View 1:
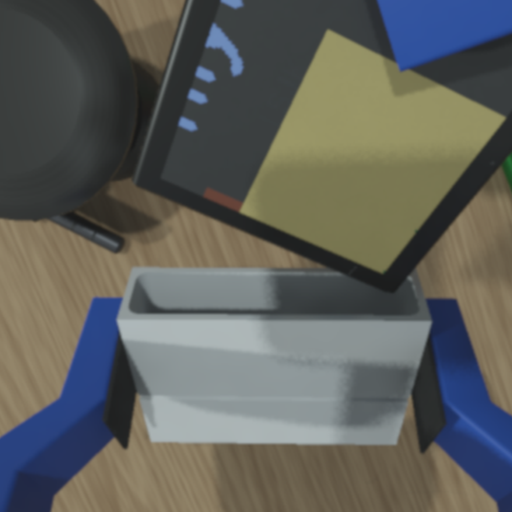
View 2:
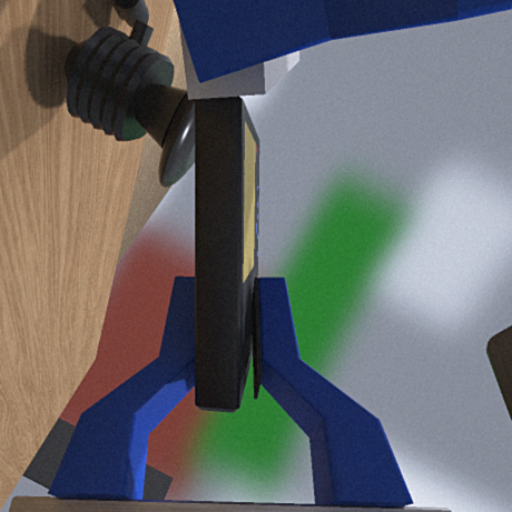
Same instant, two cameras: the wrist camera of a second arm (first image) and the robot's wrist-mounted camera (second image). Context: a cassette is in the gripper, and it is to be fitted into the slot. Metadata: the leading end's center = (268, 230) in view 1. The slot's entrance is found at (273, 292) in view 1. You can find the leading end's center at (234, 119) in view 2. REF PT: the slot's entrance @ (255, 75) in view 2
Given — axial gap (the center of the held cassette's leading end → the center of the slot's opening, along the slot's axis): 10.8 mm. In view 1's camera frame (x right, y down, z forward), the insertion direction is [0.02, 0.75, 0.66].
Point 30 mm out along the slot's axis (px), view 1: (273, 164)
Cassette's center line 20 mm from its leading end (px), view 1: (312, 149)
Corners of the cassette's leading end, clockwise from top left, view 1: (148, 168), (384, 269), (386, 292), (137, 187)
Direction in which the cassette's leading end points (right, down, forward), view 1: [-0.38, 0.68, 0.63]
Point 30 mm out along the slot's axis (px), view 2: (261, 188)
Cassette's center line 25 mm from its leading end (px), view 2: (233, 213)
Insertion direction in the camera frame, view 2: [-0.10, -0.88, -0.47]
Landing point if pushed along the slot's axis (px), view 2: (231, 77)
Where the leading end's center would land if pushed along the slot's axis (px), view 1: (268, 270)
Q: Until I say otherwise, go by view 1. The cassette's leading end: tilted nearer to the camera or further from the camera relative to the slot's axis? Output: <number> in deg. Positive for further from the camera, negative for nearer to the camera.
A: 1
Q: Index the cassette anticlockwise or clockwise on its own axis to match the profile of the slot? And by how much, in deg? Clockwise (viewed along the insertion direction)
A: 7 degrees anticlockwise
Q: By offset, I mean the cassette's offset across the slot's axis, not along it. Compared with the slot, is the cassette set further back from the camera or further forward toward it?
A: Further back
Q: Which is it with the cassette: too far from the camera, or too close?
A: Too far from the camera, 6.7 mm.
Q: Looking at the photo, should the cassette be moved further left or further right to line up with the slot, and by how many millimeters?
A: Further right, 0.9 mm
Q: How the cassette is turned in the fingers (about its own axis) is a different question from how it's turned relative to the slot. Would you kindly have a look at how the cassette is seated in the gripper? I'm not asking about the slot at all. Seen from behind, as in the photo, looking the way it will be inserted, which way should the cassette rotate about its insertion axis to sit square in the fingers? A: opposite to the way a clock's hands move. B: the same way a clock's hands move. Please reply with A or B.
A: B
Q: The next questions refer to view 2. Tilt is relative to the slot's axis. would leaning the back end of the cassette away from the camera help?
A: yes
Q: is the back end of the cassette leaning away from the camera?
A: no
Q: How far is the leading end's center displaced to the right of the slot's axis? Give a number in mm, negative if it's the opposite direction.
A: -6.3
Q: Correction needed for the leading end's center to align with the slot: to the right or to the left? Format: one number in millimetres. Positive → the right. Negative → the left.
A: 6.3
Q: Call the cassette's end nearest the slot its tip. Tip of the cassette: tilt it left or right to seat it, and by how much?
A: Left by 4°
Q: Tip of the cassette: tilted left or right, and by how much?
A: Right by 4°
